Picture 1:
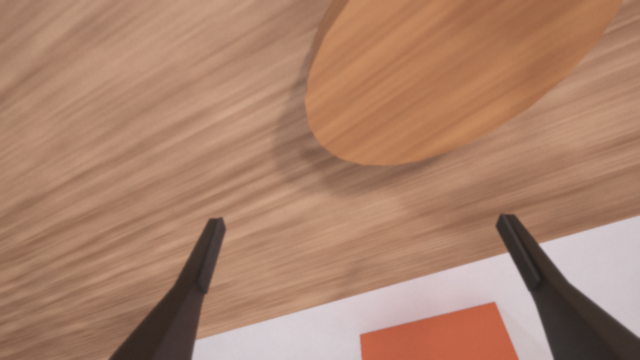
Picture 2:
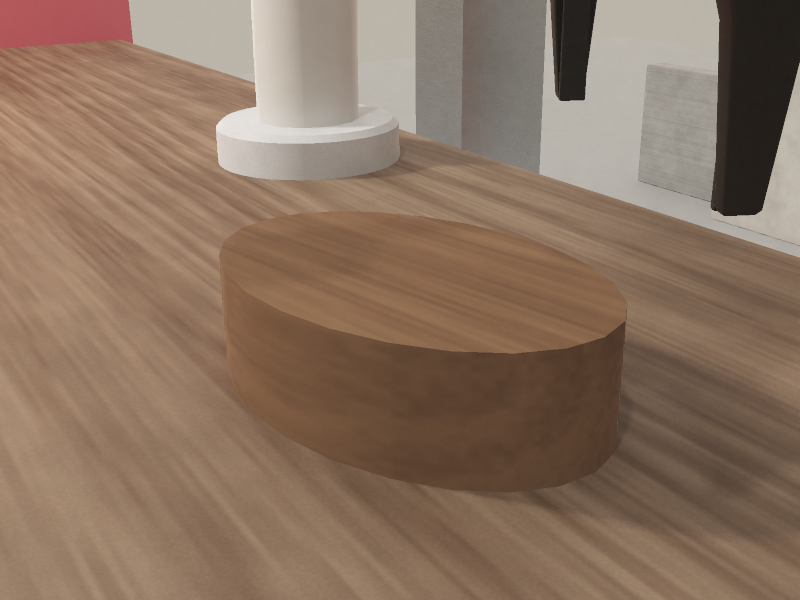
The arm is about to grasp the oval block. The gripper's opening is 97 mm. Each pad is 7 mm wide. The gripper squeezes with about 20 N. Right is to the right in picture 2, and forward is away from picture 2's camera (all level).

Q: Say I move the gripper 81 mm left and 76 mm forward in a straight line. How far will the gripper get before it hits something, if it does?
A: All the way
